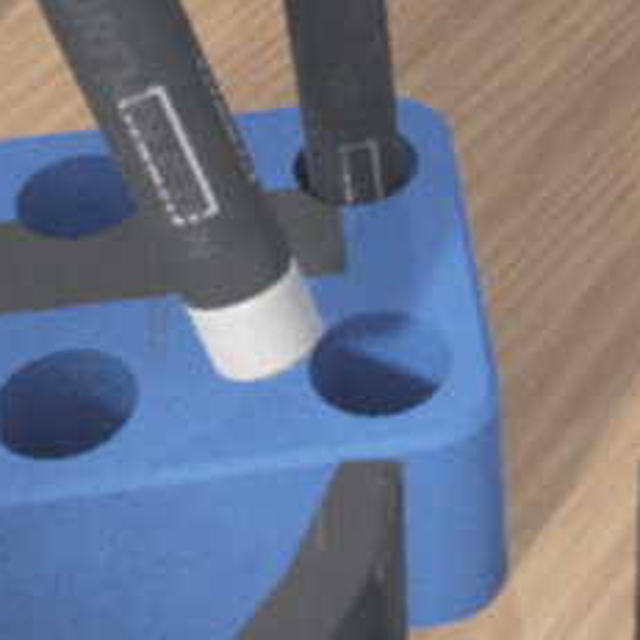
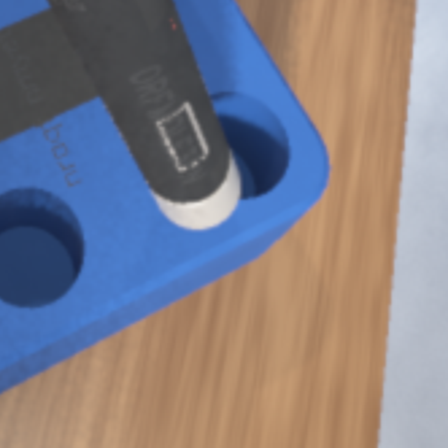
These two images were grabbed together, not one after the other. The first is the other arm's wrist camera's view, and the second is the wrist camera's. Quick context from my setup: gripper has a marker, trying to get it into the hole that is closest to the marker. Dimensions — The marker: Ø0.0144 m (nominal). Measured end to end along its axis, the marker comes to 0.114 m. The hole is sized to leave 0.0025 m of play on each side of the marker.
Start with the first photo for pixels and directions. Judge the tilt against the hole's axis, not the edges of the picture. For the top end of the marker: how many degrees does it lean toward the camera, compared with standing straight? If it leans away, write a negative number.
-16°
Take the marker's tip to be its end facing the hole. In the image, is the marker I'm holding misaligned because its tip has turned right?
Yes
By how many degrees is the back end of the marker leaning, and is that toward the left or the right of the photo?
12°, toward the left.
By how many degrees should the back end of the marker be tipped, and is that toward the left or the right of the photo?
12°, toward the right.
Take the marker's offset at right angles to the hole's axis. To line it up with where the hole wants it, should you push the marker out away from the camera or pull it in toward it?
Push out
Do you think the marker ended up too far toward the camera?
Yes
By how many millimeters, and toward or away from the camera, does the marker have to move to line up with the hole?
5 mm away from the camera.
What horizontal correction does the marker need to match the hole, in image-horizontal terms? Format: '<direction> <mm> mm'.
right 14 mm
